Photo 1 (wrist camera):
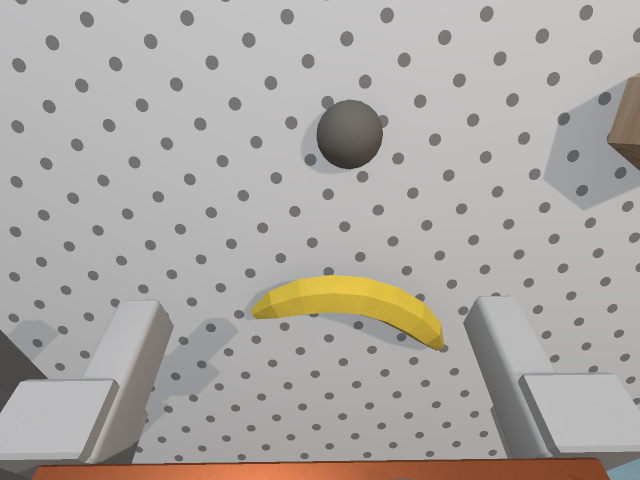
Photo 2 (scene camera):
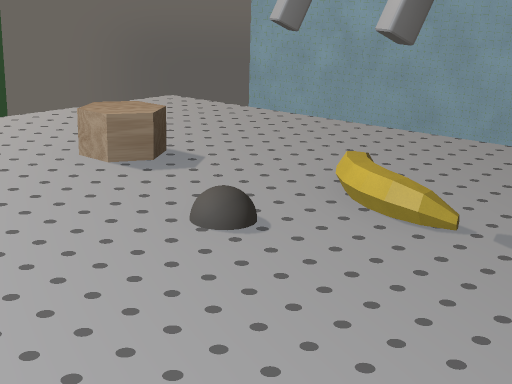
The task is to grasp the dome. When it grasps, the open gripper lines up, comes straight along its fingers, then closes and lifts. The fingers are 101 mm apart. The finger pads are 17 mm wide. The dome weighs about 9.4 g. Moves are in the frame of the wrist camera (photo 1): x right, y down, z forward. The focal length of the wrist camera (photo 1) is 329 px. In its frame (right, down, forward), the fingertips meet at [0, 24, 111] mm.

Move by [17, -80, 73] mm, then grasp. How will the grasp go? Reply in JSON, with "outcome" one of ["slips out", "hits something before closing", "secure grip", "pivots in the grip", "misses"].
{"outcome": "slips out"}

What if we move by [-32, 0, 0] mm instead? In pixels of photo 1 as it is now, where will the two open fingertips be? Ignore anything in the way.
[73, 313] and [375, 309]

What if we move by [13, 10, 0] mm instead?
[207, 343] and [507, 340]
